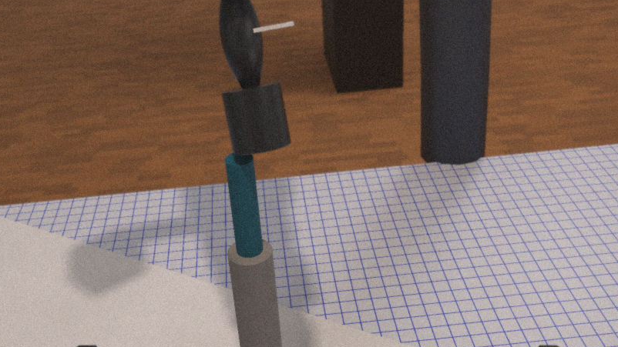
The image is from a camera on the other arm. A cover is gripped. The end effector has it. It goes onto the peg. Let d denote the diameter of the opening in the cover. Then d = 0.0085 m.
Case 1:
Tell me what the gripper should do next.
Tilt the cover's tail end 5 deg right and 20 deg toward the camera, pivoting on its lower end. Move the cover 0.67 cm left and 0.08 cm away from the camera. Then guide it straight on.
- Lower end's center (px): (262, 148)
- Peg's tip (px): (239, 158)
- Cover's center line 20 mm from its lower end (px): (248, 77)
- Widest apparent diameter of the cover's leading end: 59 px
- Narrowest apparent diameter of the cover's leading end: 9 px
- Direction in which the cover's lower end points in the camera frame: [0.18, 0.97, 0.16]
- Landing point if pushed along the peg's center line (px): (263, 157)
